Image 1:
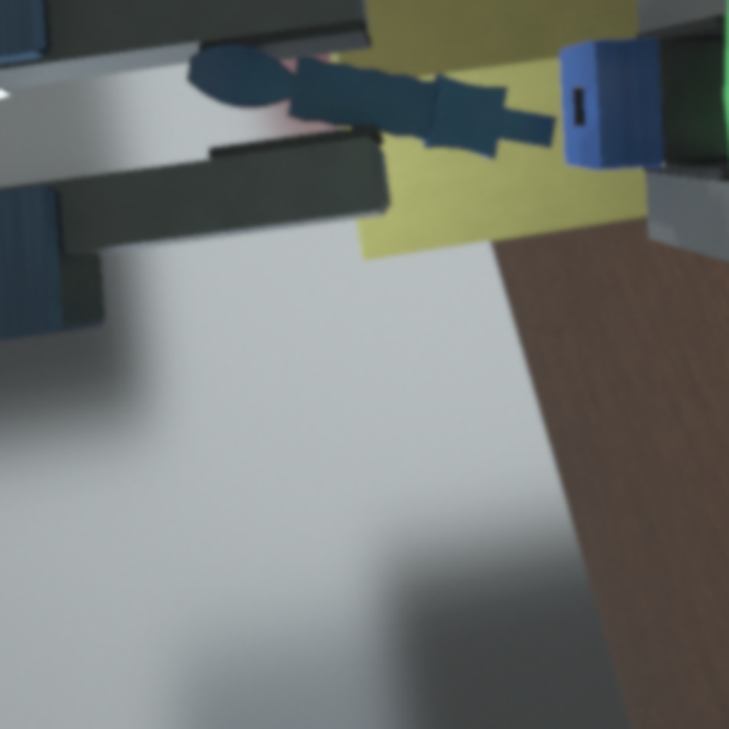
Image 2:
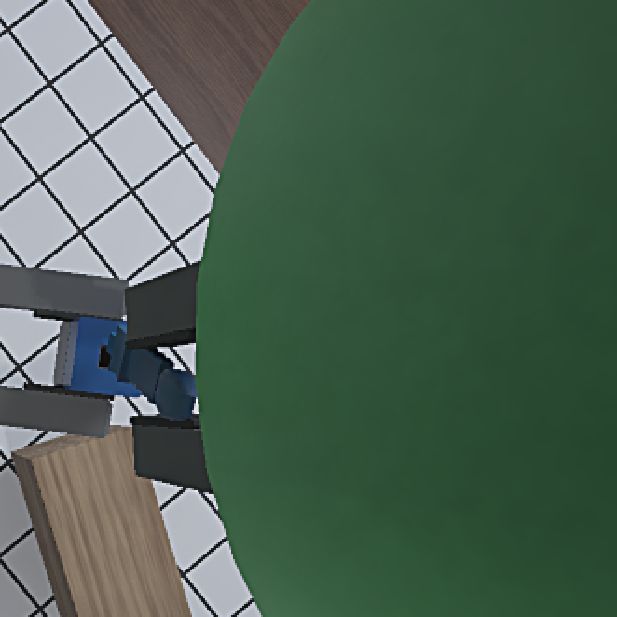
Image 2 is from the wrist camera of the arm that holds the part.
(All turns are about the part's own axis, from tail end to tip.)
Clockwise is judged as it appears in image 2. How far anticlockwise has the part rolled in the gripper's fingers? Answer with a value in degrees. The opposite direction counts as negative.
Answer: -12
